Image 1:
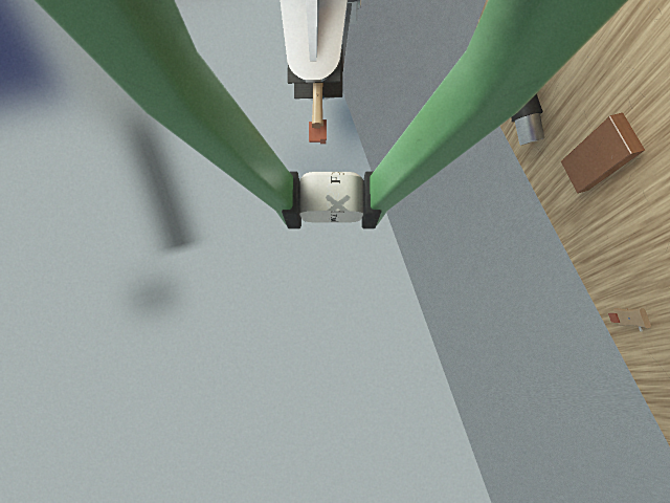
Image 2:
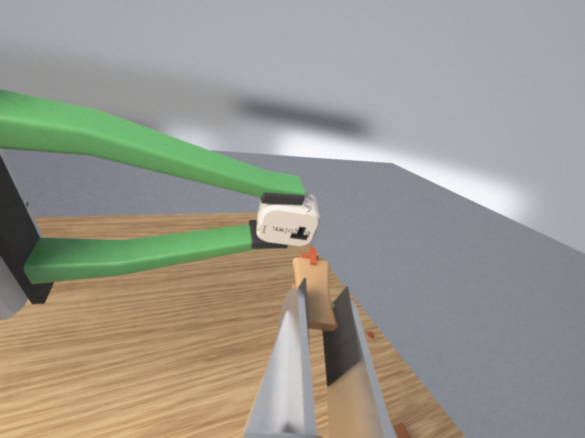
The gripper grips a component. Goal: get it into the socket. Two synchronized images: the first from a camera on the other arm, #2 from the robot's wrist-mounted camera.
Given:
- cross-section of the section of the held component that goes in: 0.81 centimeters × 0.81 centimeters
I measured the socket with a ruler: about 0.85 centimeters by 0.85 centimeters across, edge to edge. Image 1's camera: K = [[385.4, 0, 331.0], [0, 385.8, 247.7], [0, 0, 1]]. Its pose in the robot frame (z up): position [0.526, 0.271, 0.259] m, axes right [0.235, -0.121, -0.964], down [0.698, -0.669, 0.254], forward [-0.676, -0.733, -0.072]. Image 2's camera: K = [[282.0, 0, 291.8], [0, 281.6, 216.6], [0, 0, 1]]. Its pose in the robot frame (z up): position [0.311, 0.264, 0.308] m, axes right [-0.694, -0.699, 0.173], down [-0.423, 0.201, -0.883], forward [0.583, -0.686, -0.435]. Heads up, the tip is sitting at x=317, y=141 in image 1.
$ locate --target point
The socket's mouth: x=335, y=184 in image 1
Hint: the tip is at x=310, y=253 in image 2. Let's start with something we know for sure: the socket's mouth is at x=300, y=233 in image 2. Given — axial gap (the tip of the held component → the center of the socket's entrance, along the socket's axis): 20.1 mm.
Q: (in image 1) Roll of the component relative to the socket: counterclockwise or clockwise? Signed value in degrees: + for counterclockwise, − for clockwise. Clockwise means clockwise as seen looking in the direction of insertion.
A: 2
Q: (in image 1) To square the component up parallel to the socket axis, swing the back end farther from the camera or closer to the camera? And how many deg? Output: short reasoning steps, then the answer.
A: Tip at x=317, y=141
20 mm back along its center line: x=317, y=98
If it were straight, that would be at x=317, y=99
The difference has a component of 1.2 px closer to the camera
At about 1.03 px/mm, that's 1.2 / 1.03 = 1.2 mm
Its back end leans asin(1.2 / 20) = 3° that way, so its tip points farther from the camera
=> 3° farther
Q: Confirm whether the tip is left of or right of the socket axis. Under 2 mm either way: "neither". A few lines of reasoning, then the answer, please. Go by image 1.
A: Tip at x=317, y=141, socket at x=335, y=184
Gap along the axis ≈ 20.1 mm
Pushed straight in, it lands at x=317, y=185
Its miss has a component of 17.9 px left
Scale that way ≈ 2.22 px/mm
Offset = 17.9 / 2.22 = 8.1 mm
=> Left
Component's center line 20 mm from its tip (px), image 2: x=313, y=291
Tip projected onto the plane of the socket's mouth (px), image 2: x=306, y=222
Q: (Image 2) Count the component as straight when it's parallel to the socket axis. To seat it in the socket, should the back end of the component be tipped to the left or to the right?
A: right
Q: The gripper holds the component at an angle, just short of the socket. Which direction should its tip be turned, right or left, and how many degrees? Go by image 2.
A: Left, 3 degrees
